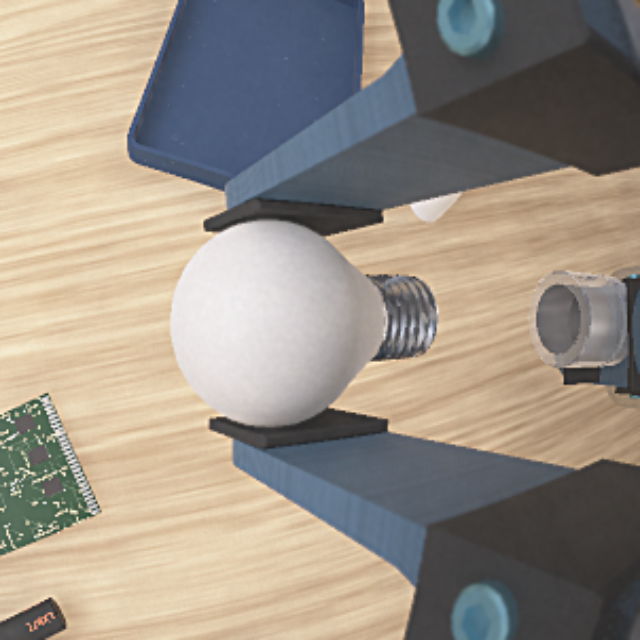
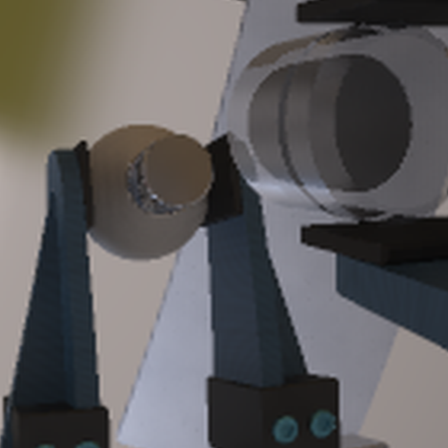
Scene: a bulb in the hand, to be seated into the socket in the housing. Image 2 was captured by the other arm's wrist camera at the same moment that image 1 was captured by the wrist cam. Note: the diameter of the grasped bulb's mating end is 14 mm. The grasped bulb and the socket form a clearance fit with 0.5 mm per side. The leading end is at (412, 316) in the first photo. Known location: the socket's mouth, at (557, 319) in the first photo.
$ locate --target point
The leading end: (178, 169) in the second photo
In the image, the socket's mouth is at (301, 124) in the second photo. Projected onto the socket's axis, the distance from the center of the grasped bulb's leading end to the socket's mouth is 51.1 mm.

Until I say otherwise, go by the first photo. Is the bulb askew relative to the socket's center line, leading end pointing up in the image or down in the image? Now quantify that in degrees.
Up, 2.3°
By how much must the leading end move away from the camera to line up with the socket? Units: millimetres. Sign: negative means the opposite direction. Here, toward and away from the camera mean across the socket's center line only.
7.8
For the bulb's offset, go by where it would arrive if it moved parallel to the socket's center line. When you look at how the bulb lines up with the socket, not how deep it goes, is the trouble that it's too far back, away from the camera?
No
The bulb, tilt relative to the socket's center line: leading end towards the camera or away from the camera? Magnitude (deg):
Away, 11.6°
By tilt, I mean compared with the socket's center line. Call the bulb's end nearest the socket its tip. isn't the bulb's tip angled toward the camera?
no
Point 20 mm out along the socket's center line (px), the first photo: (502, 317)
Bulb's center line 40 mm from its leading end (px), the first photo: (218, 326)
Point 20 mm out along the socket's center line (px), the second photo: (241, 125)
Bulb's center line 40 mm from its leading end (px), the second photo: (133, 197)
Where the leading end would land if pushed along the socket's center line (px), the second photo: (305, 187)
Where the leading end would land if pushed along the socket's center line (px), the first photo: (581, 320)
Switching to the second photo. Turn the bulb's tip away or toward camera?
away
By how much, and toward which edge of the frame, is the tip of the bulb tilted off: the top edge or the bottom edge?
11.2° toward the top edge
